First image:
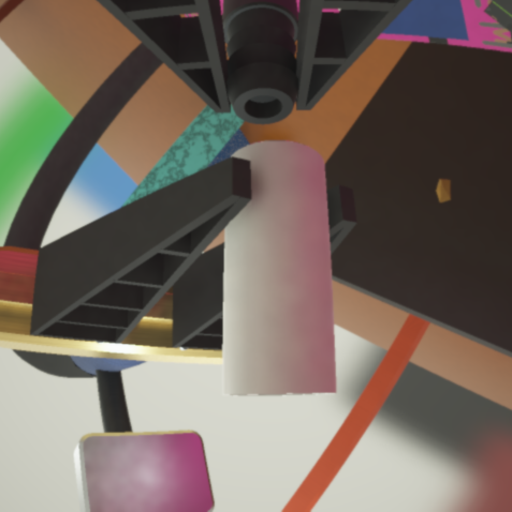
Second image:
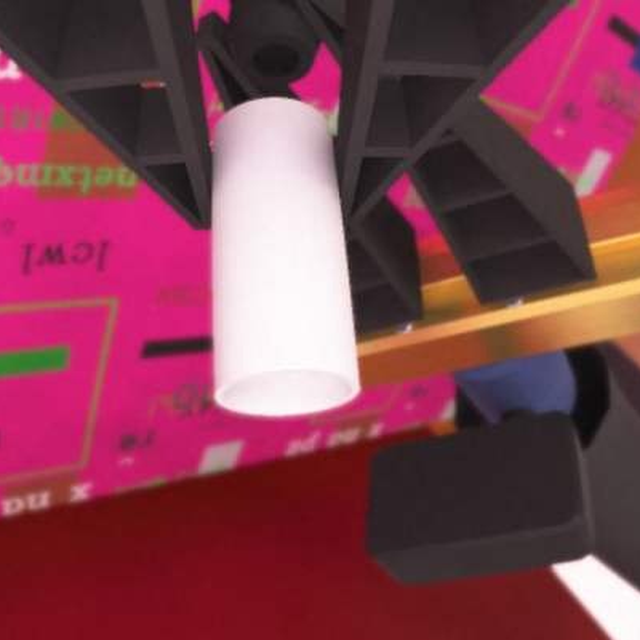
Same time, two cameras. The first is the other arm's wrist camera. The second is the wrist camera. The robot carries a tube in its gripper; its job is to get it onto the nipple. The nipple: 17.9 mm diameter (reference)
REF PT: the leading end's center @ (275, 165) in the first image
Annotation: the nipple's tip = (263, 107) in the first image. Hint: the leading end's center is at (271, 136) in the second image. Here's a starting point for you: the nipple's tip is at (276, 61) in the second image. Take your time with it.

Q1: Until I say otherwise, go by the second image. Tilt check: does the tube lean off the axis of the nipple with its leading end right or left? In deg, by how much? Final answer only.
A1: left, 1°

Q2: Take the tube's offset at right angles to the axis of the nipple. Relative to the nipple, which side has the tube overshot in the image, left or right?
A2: Left

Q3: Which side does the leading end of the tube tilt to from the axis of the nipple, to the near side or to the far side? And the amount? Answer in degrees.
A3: far side, 1°

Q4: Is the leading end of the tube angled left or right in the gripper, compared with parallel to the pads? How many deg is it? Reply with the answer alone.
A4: left, 1°

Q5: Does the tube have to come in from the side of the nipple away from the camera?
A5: Yes

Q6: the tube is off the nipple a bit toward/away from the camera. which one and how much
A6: away, 2.1 mm

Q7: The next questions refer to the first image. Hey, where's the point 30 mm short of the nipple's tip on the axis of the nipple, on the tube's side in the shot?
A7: (267, 225)

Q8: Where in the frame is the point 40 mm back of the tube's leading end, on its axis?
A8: (279, 358)

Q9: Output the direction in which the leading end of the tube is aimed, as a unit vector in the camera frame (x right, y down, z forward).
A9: [-0.01, -0.94, 0.34]

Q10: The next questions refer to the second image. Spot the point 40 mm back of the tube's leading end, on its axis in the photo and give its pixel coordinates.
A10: (284, 350)

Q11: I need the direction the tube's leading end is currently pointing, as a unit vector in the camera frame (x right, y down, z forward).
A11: [-0.06, -0.95, 0.29]

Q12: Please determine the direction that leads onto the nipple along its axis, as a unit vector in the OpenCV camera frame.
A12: [-0.05, -0.96, 0.28]

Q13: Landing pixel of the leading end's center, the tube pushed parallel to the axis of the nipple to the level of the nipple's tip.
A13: (269, 69)

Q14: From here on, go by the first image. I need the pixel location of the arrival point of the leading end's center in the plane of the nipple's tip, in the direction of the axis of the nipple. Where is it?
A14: (272, 103)
